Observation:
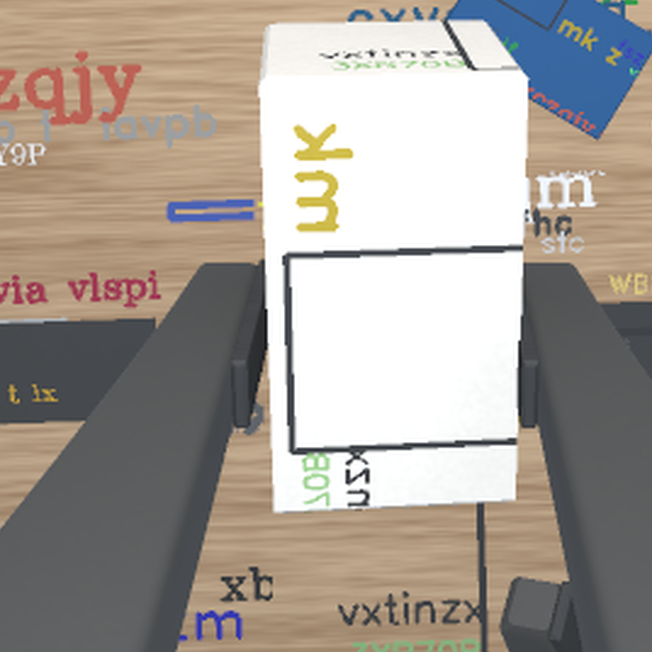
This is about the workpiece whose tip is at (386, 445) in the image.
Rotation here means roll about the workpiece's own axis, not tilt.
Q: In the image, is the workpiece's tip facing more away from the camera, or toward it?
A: away
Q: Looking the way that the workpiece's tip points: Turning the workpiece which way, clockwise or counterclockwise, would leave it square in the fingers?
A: clockwise
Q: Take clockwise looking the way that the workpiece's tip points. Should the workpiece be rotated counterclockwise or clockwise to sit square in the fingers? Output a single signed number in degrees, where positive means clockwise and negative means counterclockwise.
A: 4.9
